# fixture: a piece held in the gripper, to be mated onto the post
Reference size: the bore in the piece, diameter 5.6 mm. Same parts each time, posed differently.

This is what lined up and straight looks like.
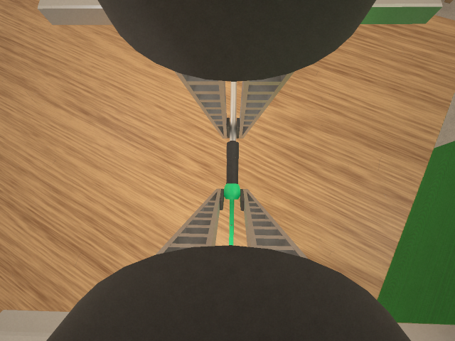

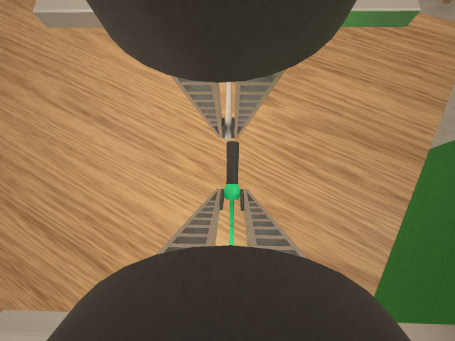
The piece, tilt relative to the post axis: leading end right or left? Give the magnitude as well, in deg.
0 degrees
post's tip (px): (228, 141)
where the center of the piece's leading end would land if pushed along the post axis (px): (232, 139)
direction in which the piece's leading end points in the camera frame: [0.02, -0.99, 0.13]
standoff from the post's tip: 2.6 mm

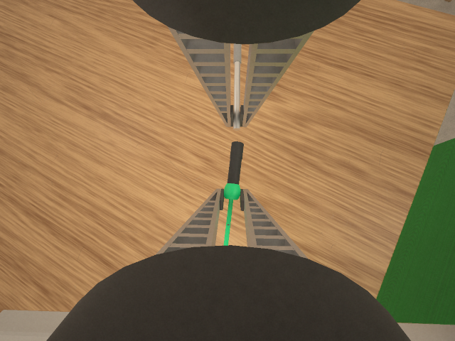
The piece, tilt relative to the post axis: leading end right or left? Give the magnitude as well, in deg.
right, 6 degrees
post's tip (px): (236, 129)
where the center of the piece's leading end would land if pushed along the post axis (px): (237, 129)
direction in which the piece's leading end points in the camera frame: [0.12, -0.98, 0.17]
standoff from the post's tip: 11.3 mm

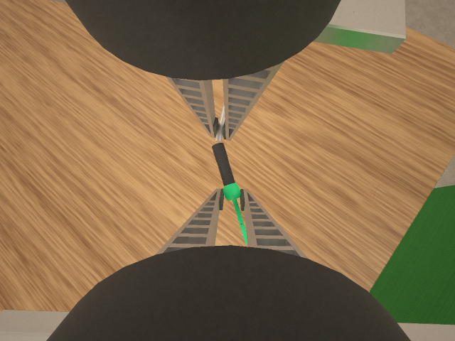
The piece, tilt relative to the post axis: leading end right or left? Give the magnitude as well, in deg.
left, 28 degrees
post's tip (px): (218, 141)
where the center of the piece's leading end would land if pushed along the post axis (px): (218, 141)
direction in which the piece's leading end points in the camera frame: [-0.29, -0.94, 0.15]
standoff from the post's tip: 3.0 mm

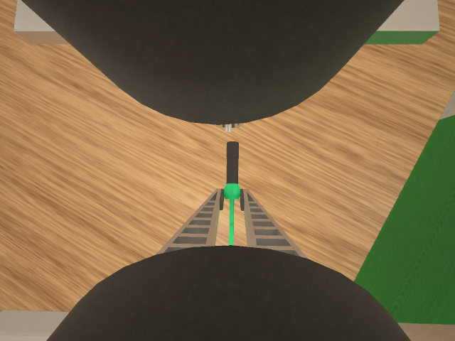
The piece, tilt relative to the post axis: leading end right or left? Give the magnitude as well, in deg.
0 degrees
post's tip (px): (228, 132)
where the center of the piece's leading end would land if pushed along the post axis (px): (233, 132)
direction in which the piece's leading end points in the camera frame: [0.02, -0.98, 0.17]
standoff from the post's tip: 8.2 mm

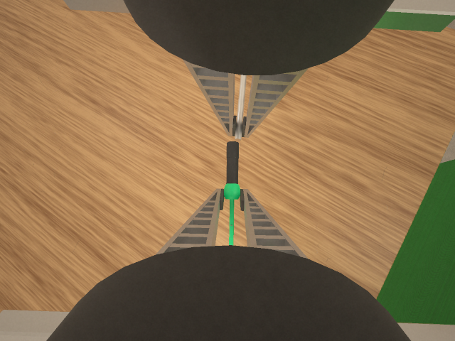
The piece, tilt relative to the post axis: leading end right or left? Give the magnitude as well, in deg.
left, 4 degrees
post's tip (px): (237, 139)
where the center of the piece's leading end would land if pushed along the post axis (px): (233, 139)
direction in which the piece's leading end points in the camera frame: [0.02, -0.98, 0.17]
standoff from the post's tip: 3.1 mm

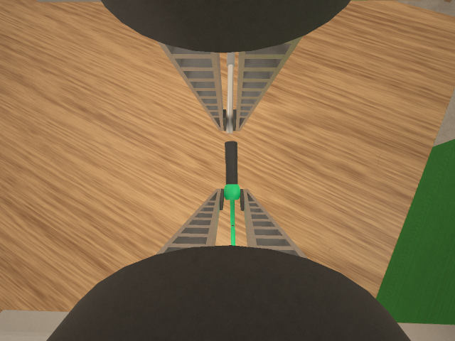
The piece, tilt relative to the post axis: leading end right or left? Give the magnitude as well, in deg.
left, 2 degrees
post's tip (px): (229, 133)
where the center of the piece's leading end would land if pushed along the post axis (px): (231, 134)
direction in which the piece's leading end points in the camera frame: [-0.02, -0.99, 0.12]
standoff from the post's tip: 6.8 mm
